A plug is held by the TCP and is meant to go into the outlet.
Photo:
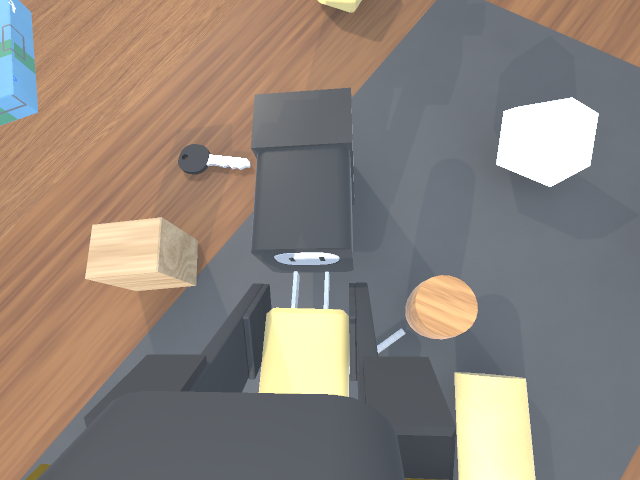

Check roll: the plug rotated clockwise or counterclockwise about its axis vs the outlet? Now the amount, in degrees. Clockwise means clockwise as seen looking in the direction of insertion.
1° clockwise
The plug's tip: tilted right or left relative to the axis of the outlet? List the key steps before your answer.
Tip at (312, 273)
30 mm back along its center line: (308, 349)
If it were straight, that would be at (311, 349)
The difference has a component of 3.2 px left
At about 2.61 px/mm, that's 3.2 / 2.61 = 1.2 mm
Its back end leans asin(1.2 / 30) = 2° that way, so its tip points right
=> Right
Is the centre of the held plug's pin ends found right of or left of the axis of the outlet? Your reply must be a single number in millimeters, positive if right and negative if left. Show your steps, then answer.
Tip at (312, 273), outlet at (307, 259)
Gap along the axis ≈ 5.8 mm
Pushed straight in, it lands at (312, 259)
Its miss has a component of 5.2 px right
Scale that way ≈ 2.4 px/mm
Offset = 5.2 / 2.4 = 2.2 mm
=> 2.2
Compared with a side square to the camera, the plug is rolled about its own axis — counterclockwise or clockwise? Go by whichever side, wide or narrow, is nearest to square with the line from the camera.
Counterclockwise
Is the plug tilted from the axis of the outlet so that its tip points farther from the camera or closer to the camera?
Farther
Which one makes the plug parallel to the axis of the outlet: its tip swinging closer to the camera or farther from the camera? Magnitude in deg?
5° closer
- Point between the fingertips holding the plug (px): (310, 309)
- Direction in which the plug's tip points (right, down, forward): [0.04, -0.93, 0.37]
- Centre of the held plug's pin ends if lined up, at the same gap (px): (306, 273)
